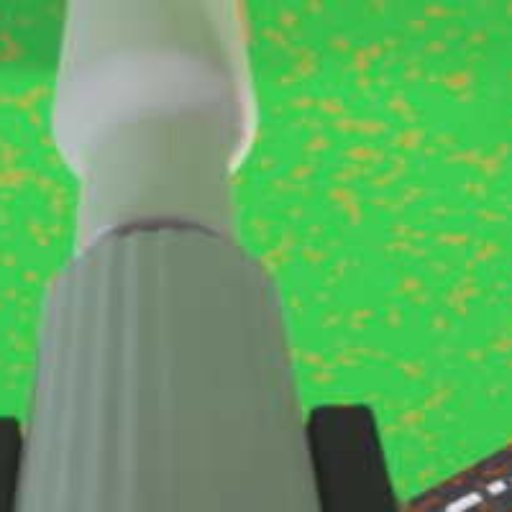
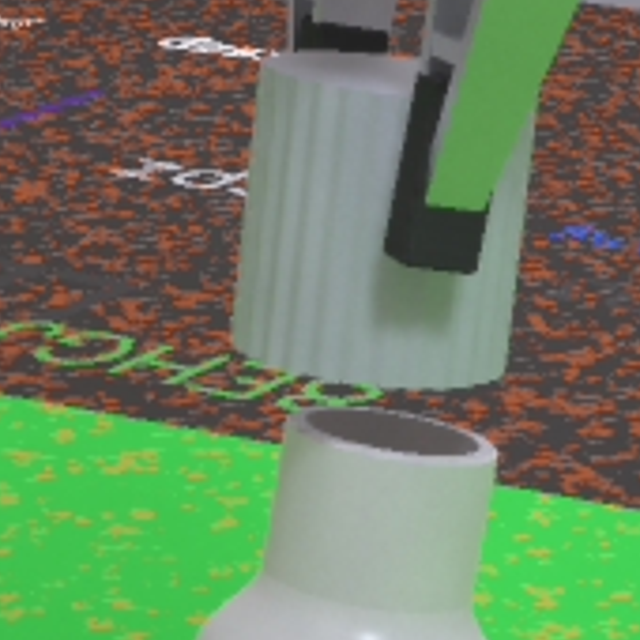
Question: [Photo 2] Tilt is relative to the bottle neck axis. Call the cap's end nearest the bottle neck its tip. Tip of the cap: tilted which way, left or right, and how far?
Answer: 3° to the right
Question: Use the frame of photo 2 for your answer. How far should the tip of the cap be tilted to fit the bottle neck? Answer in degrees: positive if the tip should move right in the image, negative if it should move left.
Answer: -3°
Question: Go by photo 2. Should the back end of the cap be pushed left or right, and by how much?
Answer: Right, 3°
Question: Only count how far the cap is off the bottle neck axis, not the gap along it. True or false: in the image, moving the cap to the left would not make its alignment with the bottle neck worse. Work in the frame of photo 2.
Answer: False
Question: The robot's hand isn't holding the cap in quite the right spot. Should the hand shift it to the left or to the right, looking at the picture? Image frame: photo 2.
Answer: It should shift it to the right.
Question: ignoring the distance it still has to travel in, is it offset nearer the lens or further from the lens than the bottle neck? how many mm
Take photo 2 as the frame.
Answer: nearer the lens, 1.3 mm
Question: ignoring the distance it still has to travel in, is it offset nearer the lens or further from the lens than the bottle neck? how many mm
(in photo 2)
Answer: nearer the lens, 1.3 mm
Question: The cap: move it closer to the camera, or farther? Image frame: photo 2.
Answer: Farther
